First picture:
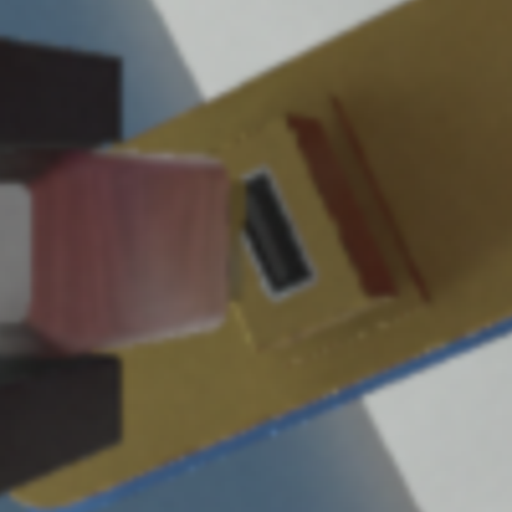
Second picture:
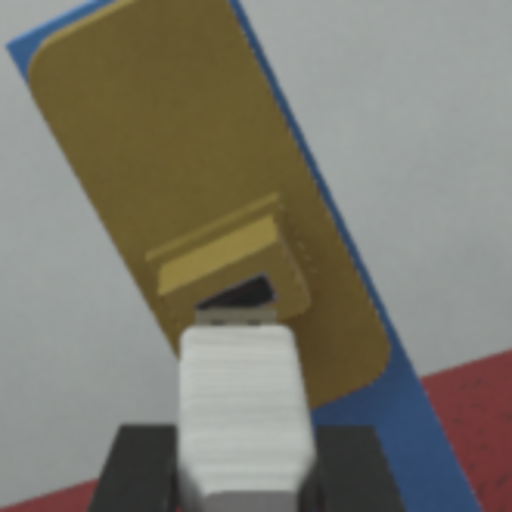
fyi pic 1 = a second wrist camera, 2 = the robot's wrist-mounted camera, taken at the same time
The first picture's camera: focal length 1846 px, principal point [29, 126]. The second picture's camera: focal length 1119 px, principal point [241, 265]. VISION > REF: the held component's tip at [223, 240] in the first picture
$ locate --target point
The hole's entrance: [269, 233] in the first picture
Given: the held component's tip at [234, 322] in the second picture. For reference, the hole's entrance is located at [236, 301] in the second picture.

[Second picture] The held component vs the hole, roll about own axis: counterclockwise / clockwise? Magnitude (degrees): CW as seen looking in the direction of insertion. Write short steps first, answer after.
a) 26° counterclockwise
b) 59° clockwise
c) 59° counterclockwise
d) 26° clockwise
Across its tip, its midline runs from [195, 322] to [273, 321]
Matched to the hole, that would run from [199, 338] to [270, 305]
So it's rolled about 26° clockwise
=> d
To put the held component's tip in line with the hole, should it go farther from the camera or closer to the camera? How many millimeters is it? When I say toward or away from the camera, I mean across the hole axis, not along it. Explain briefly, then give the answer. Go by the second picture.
The second picture: tip at [234, 322], hole at [236, 301]
The first picture: tip at [223, 240], hole at [269, 233]
Let g be the gap along the axis, d the offset away from the second picture's camera, and s the offset to the right in the second picture
s ≈ -0.5 mm
In the second picture it looks 3.1 mm out along the axis: 0.38 g + 0.93 d = 3.1
In the first picture it looks 4.6 mm out along the axis: 0.29 g - 0.96 d = 4.6
Solving: g = 11.4 mm, d = -1.3 mm
=> 1.3 mm farther
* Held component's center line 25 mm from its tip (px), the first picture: [132, 245]
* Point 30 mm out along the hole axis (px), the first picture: [171, 238]
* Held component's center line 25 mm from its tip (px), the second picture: [240, 396]
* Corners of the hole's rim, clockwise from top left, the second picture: [195, 305], [263, 273], [276, 298], [208, 329]
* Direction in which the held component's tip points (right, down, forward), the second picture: [-0.04, -0.34, 0.94]
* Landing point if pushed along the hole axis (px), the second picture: [232, 294]
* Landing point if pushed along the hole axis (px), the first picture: [257, 238]
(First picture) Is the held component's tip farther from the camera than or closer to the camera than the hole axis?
Farther
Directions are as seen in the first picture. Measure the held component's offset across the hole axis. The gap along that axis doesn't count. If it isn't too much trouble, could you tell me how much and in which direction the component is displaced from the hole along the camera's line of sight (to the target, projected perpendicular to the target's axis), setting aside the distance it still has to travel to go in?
1.3 mm away from the camera
